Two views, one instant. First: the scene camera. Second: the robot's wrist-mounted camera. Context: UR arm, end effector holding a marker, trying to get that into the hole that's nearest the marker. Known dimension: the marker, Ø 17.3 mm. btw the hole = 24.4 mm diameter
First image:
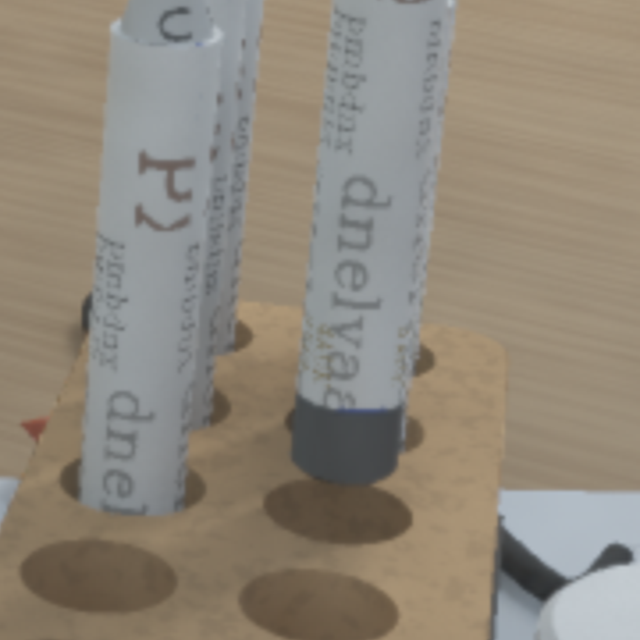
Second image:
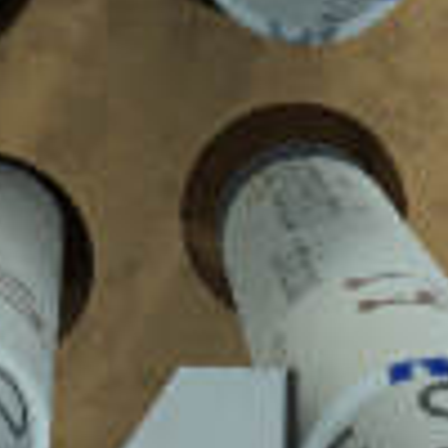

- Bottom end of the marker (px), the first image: (343, 465)
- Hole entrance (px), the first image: (338, 510)
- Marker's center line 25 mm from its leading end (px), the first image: (357, 322)
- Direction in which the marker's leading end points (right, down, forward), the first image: [-0.05, 0.94, 0.34]
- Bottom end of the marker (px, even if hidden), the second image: (299, 222)
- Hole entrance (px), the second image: (293, 215)
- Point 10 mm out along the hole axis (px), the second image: (301, 230)
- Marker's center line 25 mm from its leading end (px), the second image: (319, 263)
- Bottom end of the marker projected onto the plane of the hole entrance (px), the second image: (294, 211)
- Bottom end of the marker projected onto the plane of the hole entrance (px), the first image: (338, 509)
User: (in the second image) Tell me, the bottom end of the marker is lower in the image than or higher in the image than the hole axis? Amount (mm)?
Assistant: 0 mm
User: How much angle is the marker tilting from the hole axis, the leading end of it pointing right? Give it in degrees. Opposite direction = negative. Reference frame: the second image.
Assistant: 0.2
